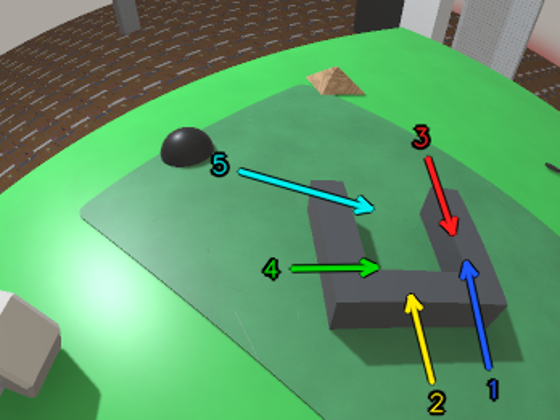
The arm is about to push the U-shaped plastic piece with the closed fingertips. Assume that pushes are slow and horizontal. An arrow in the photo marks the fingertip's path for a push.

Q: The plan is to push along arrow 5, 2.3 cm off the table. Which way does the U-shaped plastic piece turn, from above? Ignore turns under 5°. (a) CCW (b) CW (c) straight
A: b

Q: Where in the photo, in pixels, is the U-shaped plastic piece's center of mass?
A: (406, 260)

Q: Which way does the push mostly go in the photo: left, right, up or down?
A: right
